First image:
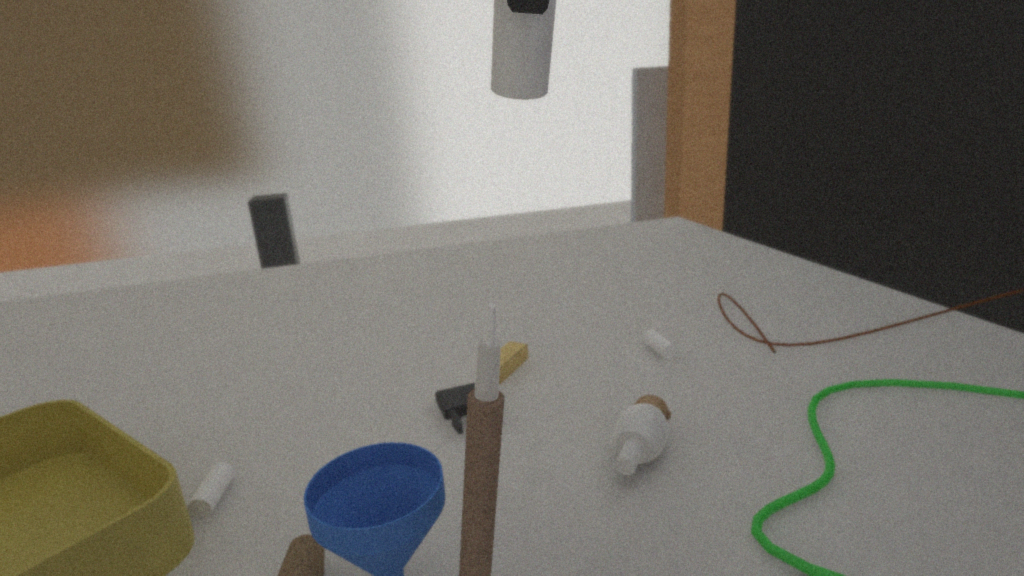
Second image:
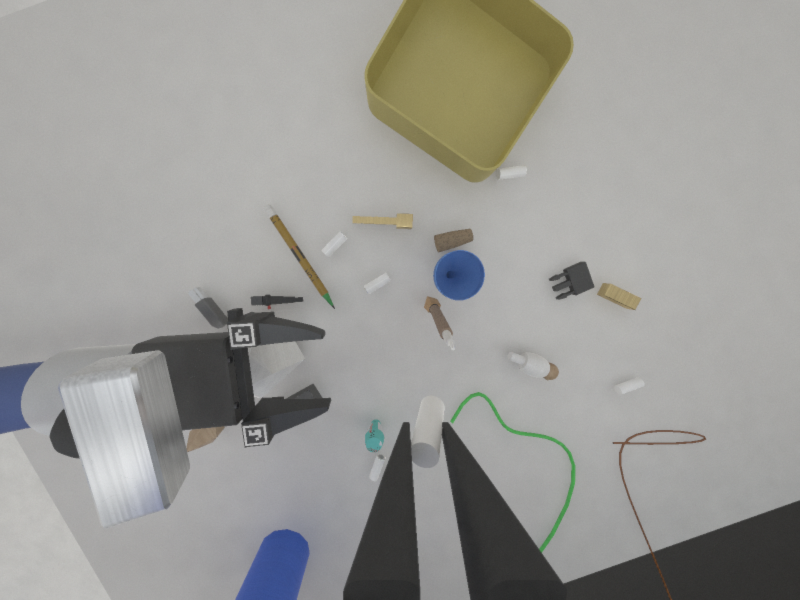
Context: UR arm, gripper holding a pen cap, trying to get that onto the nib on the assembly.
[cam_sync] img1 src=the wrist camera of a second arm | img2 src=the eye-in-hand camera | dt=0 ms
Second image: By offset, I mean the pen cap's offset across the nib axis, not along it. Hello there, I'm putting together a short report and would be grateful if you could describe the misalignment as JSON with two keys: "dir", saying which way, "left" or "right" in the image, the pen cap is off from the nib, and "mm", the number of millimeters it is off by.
{"dir": "left", "mm": 21.1}
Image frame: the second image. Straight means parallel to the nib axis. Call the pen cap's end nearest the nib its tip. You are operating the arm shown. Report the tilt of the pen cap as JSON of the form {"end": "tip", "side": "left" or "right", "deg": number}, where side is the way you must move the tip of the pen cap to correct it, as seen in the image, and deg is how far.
{"end": "tip", "side": "left", "deg": 13}
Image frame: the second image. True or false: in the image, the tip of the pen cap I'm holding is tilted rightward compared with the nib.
True
